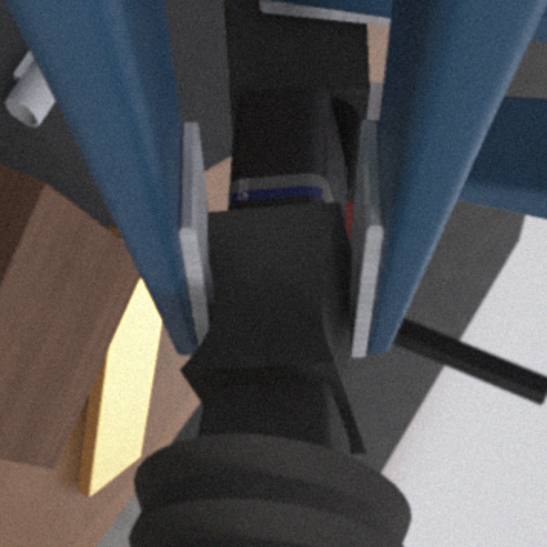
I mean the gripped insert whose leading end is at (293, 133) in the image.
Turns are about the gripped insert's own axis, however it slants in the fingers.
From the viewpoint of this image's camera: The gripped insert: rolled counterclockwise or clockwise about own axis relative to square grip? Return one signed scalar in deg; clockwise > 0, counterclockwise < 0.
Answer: -11

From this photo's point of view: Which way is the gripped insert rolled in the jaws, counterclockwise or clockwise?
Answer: Counterclockwise

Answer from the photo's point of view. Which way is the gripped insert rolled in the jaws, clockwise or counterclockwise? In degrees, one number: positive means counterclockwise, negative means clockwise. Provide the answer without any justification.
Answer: 11

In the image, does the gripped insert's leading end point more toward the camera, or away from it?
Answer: Away
